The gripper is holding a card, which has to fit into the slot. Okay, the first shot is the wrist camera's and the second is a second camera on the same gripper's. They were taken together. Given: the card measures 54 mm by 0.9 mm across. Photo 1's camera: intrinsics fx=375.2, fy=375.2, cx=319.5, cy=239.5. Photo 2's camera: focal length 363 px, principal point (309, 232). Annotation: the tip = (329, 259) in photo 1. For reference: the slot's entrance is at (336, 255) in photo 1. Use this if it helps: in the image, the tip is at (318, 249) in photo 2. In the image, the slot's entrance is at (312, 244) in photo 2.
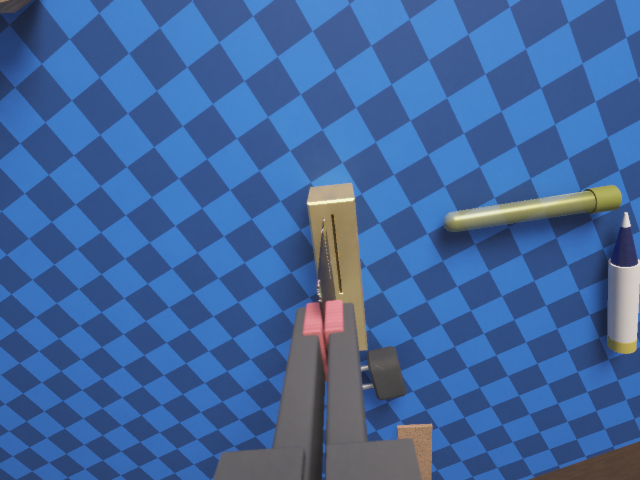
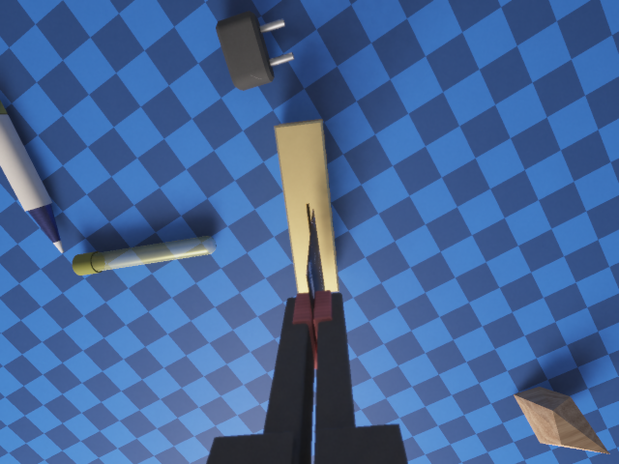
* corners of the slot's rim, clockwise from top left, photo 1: (331, 216), (333, 215), (342, 292), (339, 292)
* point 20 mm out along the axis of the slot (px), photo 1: (337, 270)
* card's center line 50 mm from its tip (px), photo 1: (328, 300)
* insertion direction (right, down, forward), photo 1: [0.03, -0.39, 0.92]
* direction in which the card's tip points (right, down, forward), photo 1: [0.04, -0.35, 0.93]
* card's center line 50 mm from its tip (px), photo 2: (317, 289)
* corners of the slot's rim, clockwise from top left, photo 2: (306, 204), (308, 204), (318, 281), (315, 281)
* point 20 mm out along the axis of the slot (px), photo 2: (311, 256)
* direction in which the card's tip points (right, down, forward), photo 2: [0.04, -0.35, 0.93]
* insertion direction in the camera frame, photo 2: [0.04, -0.32, 0.95]
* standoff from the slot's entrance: 7 mm
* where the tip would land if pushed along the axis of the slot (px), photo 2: (319, 245)
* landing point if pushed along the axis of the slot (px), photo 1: (329, 254)

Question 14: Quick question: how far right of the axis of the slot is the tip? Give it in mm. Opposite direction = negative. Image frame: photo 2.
4

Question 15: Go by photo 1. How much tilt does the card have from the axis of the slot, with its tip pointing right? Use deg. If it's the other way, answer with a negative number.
0.3

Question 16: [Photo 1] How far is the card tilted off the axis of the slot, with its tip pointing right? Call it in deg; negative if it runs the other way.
0.3
